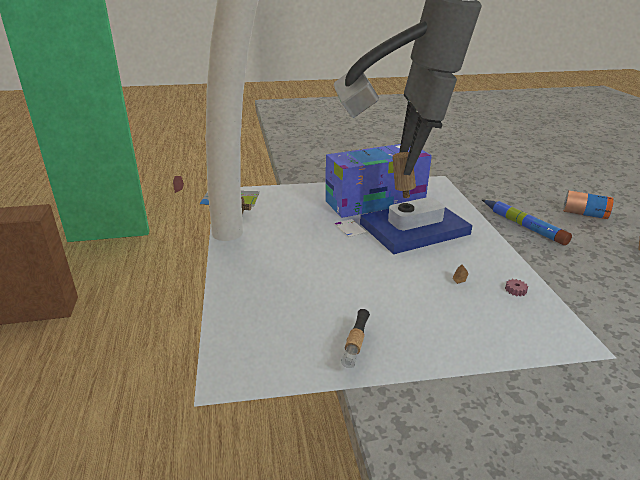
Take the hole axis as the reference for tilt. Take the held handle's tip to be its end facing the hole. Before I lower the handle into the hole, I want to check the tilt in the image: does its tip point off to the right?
Yes

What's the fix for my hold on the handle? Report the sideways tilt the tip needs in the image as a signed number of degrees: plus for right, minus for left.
-11°

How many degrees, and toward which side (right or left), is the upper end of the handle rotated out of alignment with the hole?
11° to the left
